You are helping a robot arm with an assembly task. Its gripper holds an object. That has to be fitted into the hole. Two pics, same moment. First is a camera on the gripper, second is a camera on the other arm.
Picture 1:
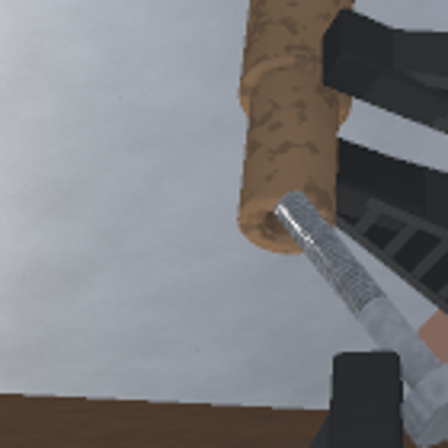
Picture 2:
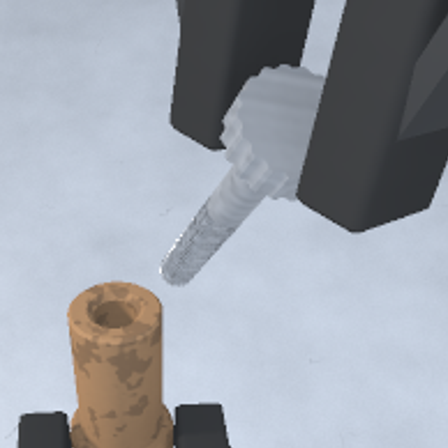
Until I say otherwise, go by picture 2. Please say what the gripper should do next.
Swing the object's tail end 15° left and 31° to the far side, pivoting on its tip. Move the object 7.0 mm left and 3.1 mm to the near side. Then guide it straight in.
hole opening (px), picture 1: [286, 227]
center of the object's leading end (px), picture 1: [289, 203]
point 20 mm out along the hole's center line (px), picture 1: [275, 377]
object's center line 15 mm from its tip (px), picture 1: [367, 302]
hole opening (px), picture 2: [115, 309]
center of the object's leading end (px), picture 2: [176, 270]
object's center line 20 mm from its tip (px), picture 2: [244, 187]
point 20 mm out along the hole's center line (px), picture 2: [105, 146]
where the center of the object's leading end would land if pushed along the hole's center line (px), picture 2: [175, 291]
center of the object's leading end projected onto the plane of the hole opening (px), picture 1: [290, 183]
